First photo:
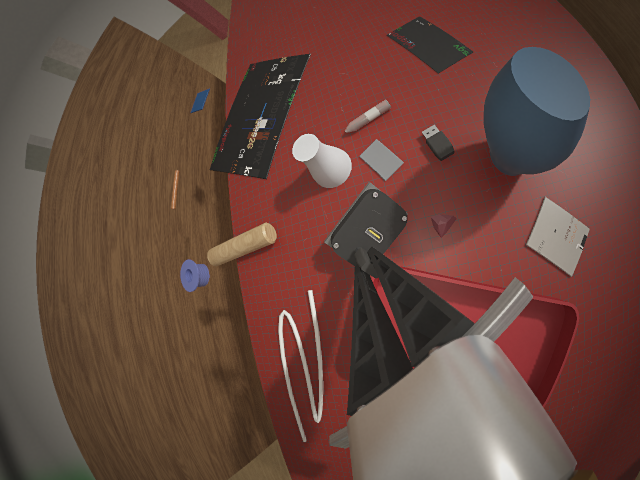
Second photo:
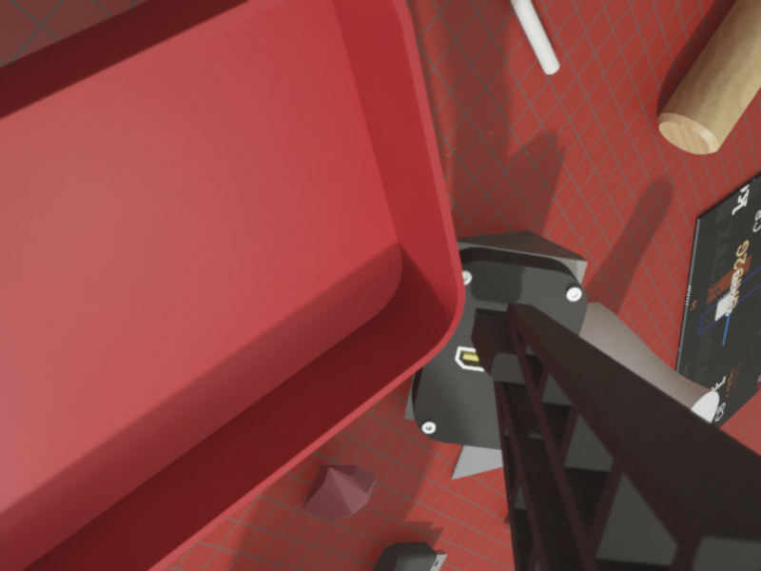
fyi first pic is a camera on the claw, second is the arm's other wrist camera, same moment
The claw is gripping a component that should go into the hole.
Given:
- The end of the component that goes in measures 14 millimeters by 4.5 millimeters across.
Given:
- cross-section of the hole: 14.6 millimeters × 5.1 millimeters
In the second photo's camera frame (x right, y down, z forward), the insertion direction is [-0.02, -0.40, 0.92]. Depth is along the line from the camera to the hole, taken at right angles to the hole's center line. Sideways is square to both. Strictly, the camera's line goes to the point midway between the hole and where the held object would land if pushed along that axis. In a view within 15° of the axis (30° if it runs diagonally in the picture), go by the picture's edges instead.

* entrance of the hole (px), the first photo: [374, 234]
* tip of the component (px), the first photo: [363, 252]
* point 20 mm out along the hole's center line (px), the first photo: [382, 242]
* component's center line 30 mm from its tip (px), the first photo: [371, 269]
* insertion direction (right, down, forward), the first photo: [-0.06, -0.32, 0.95]
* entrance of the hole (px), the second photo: [483, 360]
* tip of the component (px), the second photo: [498, 317]
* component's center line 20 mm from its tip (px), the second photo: [513, 350]
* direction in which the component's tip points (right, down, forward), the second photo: [-0.03, -0.36, 0.93]
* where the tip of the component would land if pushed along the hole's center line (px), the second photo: [496, 311]
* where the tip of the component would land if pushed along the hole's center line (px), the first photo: [362, 250]
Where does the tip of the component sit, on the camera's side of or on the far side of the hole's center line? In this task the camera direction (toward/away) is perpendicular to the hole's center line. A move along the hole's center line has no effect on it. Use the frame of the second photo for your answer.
camera's side
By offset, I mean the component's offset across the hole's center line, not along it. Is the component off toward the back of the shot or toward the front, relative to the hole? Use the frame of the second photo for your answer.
Toward the front
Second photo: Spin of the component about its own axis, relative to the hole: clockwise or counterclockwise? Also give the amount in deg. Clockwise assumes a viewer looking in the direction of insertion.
counterclockwise, 1°
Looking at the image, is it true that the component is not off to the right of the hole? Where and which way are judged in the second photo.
No
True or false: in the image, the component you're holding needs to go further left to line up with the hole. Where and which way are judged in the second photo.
True
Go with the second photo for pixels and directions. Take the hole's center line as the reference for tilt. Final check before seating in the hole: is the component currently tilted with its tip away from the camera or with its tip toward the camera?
It is tilted with its tip 2° away from the camera.
